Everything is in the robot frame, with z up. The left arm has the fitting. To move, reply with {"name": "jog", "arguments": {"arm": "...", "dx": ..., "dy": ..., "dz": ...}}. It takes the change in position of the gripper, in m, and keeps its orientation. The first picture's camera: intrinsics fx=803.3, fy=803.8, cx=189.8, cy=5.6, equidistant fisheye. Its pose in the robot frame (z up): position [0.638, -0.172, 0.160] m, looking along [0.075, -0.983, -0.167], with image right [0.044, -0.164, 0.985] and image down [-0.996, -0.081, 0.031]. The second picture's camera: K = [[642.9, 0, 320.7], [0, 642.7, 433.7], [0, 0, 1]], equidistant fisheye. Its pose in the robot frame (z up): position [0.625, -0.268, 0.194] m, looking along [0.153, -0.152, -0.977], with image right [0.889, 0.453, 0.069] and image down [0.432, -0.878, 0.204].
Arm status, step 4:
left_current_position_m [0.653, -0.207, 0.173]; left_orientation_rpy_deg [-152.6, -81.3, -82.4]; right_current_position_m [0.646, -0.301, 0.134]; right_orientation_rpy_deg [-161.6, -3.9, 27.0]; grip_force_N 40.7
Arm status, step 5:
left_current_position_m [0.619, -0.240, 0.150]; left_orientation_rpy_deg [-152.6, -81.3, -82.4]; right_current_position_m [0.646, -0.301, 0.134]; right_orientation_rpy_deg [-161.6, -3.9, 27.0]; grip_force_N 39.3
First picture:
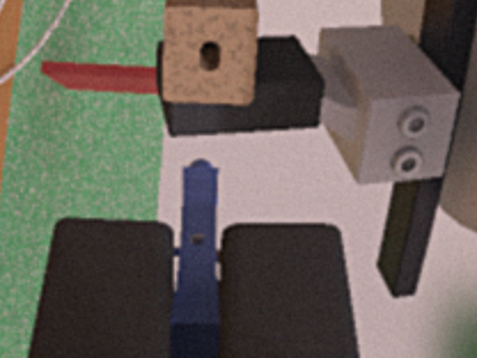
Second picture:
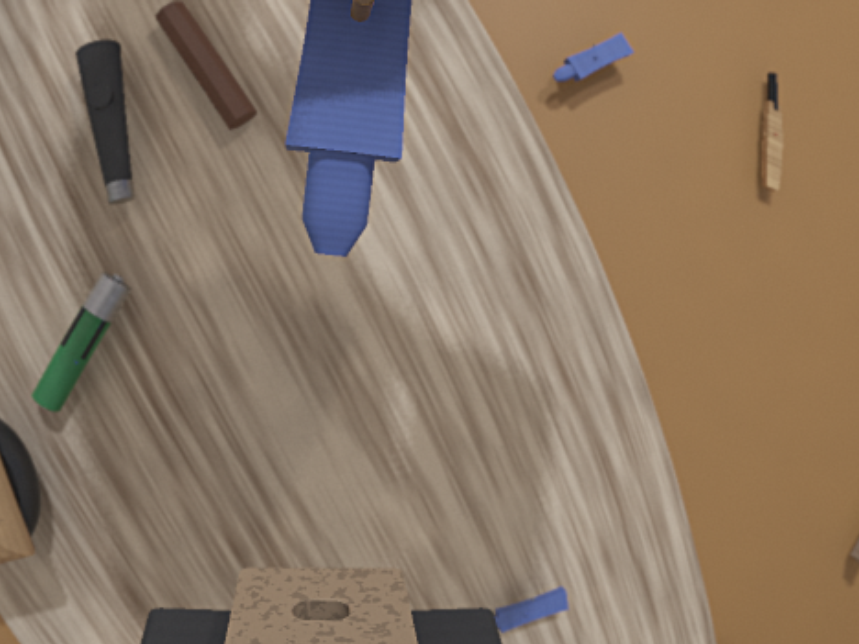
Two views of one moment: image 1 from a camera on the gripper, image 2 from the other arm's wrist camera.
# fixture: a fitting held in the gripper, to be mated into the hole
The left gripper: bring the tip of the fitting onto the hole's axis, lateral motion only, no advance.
{"name": "jog", "arguments": {"arm": "left", "dx": -0.001, "dy": 0.000, "dz": 0.001}}
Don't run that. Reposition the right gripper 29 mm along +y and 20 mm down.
{"name": "jog", "arguments": {"arm": "right", "dx": 0.000, "dy": 0.029, "dz": -0.020}}
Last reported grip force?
39.3 N
